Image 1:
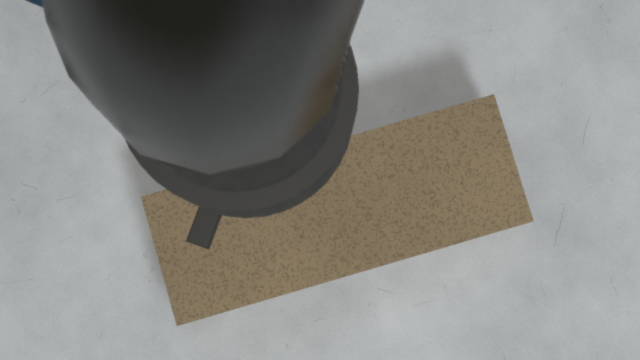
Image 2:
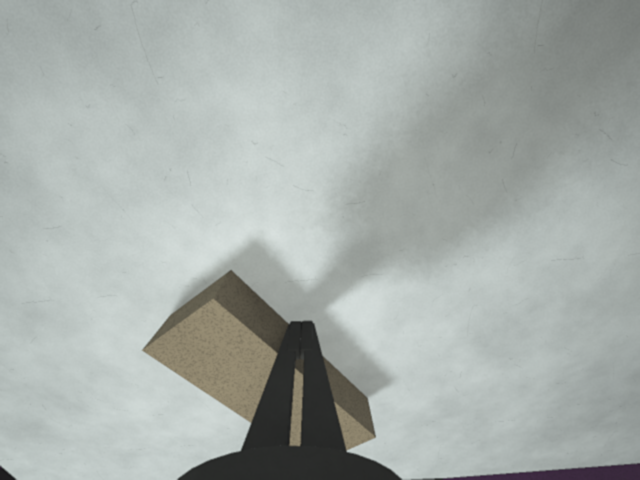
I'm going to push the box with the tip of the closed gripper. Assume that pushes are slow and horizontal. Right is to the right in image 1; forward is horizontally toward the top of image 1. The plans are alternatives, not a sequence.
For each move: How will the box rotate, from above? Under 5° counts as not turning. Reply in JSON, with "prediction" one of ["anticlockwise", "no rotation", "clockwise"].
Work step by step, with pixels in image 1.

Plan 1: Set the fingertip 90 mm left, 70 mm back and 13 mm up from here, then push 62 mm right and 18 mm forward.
Center of mass: [336, 210]
Path: [60, 289] to [197, 249]
The line of the push goes through the center of mass.
That leaves almost no lever to turn it.
Answer: {"prediction": "no rotation"}

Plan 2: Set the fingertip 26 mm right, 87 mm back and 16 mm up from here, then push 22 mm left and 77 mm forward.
Center of mass: [336, 210]
Path: [315, 327] to [266, 157]
Looking along the push, its line passes 24 mm left of the center of mass.
Pushing on the left turns it clockwise.
Answer: {"prediction": "clockwise"}

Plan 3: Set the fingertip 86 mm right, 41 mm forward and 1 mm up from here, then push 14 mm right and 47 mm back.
Center of mass: [336, 210]
Path: [442, 55] to [472, 153]
Looking along the push, its line passes 70 mm left of the center of mass.
Pushing on the left turns it clockwise.
Answer: {"prediction": "clockwise"}

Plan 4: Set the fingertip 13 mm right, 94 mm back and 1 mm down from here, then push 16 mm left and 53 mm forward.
Center of mass: [336, 210]
Path: [286, 339] to [254, 225]
Looking along the push, its line passes 39 mm left of the center of mass.
Pushing on the left turns it clockwise.
Answer: {"prediction": "clockwise"}
